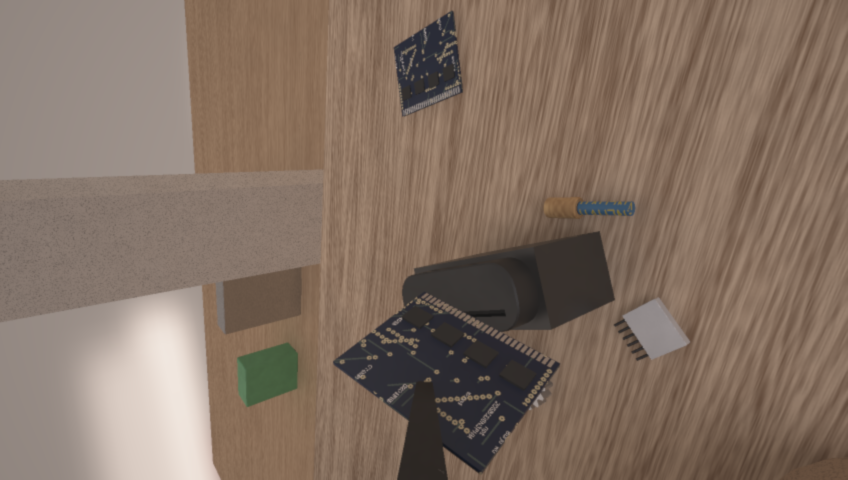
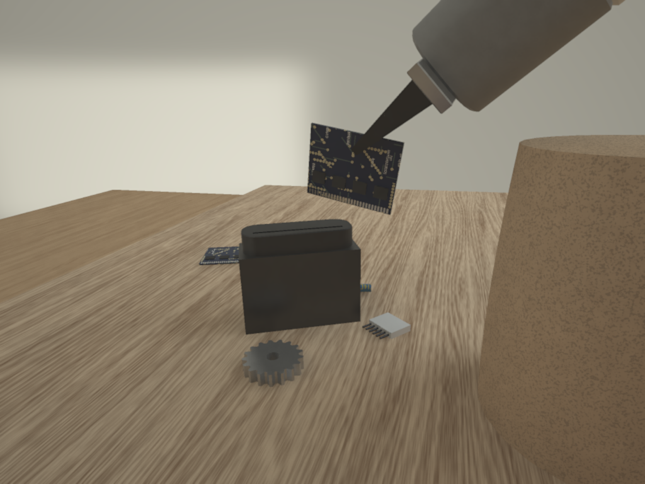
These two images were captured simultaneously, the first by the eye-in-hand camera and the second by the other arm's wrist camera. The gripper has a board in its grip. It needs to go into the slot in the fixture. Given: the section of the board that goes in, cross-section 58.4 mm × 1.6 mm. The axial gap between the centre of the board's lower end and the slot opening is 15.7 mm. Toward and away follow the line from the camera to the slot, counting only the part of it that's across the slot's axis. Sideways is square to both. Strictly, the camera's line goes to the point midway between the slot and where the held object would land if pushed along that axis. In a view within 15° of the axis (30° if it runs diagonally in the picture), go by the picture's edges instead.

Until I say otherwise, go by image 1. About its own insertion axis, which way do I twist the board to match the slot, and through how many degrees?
Counterclockwise, through 33 degrees.
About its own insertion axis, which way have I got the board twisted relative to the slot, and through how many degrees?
Clockwise, through 33 degrees.
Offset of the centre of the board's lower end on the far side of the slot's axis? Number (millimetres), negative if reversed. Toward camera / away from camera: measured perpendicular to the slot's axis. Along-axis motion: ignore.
-32.2
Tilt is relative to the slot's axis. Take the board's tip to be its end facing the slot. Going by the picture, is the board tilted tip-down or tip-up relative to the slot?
tip-up
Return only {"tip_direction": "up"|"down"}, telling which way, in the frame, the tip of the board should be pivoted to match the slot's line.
{"tip_direction": "down"}
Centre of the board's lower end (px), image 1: (485, 325)
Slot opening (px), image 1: (454, 314)
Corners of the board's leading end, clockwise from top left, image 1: (426, 292), (558, 361), (557, 365), (426, 295)
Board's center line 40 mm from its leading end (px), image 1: (415, 394)
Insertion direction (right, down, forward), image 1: [0.76, -0.13, 0.64]
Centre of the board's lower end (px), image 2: (347, 203)
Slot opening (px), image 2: (298, 229)
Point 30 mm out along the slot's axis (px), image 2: (296, 184)
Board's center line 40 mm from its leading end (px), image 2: (354, 145)
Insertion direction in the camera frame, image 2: [0.03, 0.95, 0.31]
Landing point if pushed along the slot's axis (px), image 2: (347, 226)
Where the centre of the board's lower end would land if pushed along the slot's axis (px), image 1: (512, 314)
